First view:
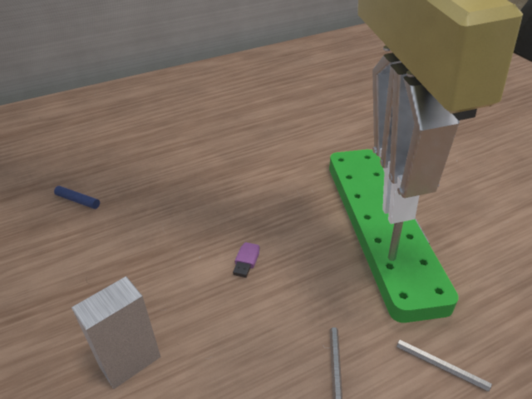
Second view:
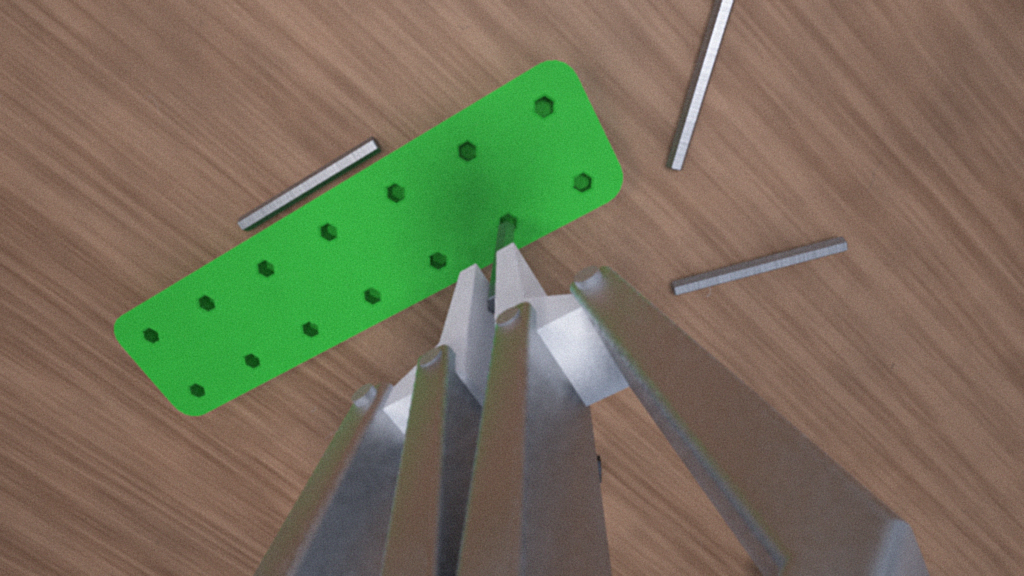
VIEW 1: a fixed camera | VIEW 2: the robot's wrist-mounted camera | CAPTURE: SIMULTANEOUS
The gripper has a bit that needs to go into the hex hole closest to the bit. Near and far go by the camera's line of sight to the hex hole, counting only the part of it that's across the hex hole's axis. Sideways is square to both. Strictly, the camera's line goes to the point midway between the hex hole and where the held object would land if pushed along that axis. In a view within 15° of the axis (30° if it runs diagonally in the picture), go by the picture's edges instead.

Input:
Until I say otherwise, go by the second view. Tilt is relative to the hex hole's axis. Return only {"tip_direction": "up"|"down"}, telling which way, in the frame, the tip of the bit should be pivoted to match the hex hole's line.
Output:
{"tip_direction": "down"}
